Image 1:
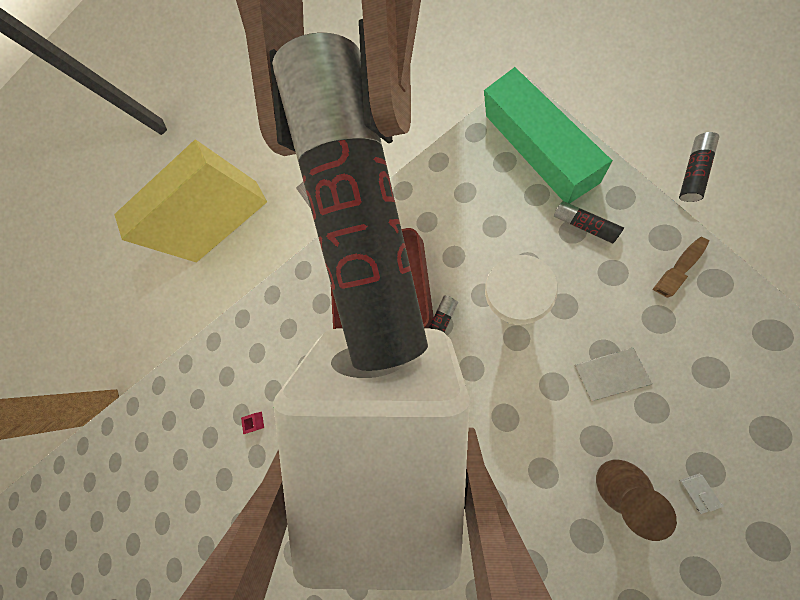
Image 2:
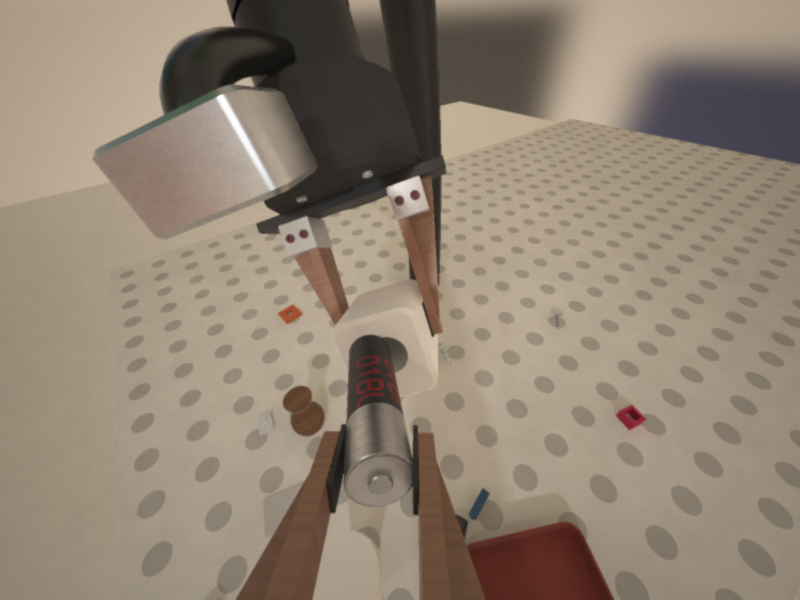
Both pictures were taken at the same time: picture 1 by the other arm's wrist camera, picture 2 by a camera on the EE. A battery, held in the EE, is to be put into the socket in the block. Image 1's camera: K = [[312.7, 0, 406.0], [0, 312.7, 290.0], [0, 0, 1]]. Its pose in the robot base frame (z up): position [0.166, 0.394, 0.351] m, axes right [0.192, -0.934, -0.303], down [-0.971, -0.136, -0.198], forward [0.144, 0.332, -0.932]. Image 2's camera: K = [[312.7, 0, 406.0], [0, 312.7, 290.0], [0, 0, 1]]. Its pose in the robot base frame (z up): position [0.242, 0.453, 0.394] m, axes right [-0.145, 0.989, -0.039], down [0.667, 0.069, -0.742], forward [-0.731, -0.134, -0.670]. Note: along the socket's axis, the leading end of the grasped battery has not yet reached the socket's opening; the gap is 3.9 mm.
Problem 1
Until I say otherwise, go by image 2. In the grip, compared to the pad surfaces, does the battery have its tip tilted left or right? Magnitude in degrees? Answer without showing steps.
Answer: Left, 9°
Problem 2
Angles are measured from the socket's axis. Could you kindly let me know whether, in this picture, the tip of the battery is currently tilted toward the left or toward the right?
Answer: The tip is tilted toward the left.
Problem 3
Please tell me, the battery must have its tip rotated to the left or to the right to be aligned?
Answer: To the right.
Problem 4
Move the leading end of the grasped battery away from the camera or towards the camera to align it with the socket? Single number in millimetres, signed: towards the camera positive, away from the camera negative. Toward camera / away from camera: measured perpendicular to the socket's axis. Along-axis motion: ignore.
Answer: -1
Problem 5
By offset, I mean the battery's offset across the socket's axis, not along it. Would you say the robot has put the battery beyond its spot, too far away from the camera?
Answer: No
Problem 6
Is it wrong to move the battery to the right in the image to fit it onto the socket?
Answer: No
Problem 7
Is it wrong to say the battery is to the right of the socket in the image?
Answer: Yes
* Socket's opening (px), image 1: [369, 359]
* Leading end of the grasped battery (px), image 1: [390, 354]
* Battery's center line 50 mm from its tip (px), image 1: [336, 136]
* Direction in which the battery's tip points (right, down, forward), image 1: [0.23, 0.96, 0.14]
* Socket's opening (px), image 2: [387, 355]
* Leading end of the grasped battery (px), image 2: [369, 352]
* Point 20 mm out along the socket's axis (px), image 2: [379, 380]
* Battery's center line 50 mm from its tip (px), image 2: [376, 437]
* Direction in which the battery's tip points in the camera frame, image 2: [-0.15, -0.32, 0.94]
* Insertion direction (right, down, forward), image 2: [0.10, -0.30, 0.95]
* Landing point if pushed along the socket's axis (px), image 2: [371, 348]
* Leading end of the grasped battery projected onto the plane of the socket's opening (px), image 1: [390, 369]
